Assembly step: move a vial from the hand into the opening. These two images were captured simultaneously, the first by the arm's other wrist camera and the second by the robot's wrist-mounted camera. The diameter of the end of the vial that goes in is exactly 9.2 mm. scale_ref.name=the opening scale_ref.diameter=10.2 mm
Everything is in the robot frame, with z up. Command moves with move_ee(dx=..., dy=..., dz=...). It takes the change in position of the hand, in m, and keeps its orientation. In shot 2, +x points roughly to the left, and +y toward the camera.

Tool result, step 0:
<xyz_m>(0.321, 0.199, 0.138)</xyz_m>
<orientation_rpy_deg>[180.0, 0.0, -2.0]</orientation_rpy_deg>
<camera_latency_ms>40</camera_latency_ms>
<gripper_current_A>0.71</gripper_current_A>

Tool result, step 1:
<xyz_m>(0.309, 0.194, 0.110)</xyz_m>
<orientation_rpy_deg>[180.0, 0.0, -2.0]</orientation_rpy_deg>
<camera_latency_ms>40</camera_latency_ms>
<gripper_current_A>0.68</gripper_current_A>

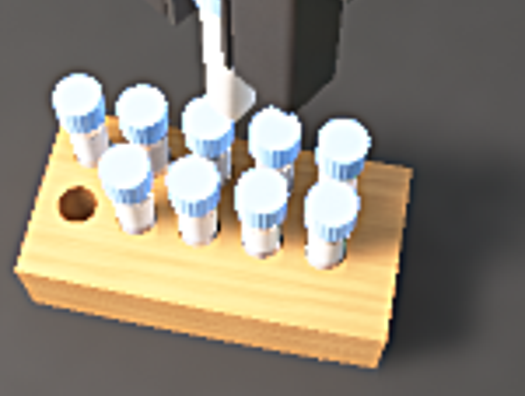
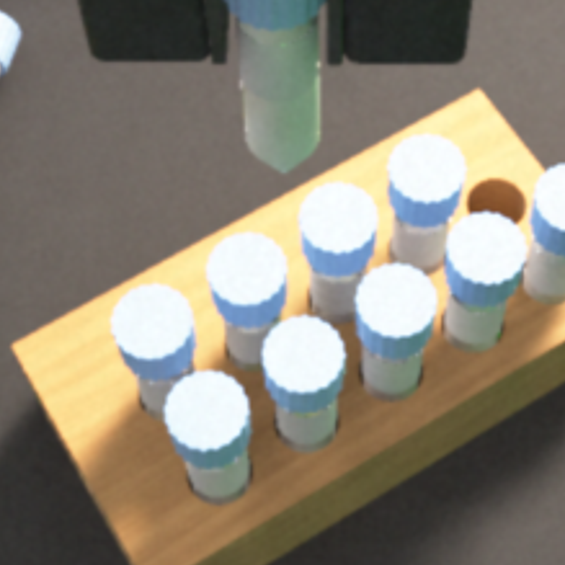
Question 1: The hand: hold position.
move_ee(dx=0.000, dy=0.000, dz=0.000)
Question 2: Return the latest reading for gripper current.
0.68 A
